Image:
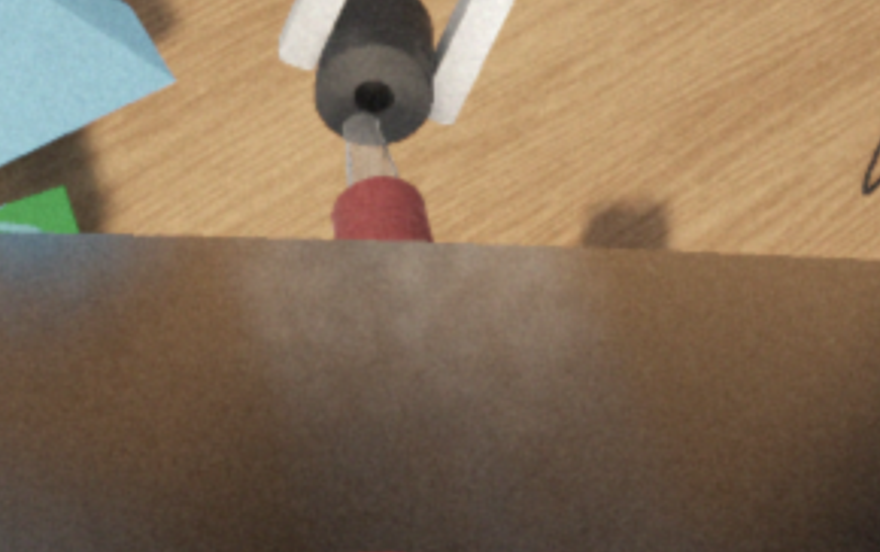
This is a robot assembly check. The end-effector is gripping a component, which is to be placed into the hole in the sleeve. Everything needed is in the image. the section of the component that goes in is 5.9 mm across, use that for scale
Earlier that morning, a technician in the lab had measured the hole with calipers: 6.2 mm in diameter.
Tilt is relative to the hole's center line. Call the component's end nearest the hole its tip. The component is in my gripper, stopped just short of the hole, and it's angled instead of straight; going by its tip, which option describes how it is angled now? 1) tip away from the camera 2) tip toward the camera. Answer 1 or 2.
2
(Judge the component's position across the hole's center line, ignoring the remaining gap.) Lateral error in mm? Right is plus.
-1.7 mm
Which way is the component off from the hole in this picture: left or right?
left
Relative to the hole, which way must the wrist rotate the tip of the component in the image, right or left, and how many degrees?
Right, 9 degrees
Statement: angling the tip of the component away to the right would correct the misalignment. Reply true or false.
true
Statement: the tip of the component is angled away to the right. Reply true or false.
false
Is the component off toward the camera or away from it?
away
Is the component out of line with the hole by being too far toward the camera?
No
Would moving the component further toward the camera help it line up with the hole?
Yes
